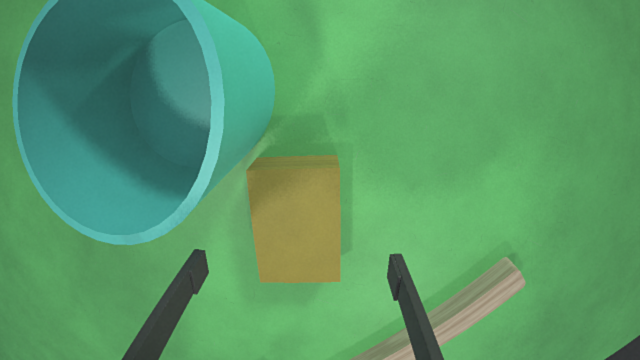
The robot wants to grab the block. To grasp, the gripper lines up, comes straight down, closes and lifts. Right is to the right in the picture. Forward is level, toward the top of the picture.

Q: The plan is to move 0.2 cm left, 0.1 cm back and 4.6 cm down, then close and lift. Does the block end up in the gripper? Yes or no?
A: Yes

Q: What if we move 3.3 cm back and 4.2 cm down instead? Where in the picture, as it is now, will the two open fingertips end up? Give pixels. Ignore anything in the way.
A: (240, 272) and (369, 274)

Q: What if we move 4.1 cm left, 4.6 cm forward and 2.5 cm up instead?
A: (62, 170) and (262, 169)
